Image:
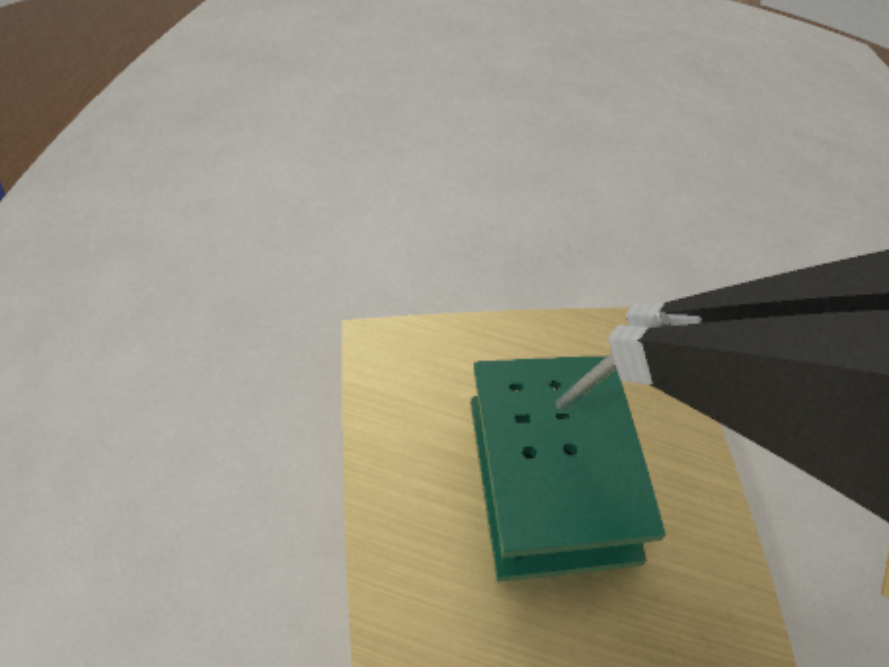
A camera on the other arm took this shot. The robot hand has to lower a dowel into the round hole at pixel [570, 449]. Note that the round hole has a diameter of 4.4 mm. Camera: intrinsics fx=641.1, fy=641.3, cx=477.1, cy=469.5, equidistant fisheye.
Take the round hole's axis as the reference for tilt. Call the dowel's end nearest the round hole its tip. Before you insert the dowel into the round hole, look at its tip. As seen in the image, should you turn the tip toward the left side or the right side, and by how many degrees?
The right side, 21 degrees

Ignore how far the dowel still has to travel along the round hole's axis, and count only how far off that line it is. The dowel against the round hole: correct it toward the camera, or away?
toward the camera

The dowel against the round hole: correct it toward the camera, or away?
toward the camera

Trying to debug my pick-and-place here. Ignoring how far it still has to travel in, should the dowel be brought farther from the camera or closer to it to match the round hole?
Closer

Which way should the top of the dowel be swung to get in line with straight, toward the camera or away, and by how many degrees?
Away from the camera, 3°

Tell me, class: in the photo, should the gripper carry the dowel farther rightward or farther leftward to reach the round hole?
It should carry it farther rightward.
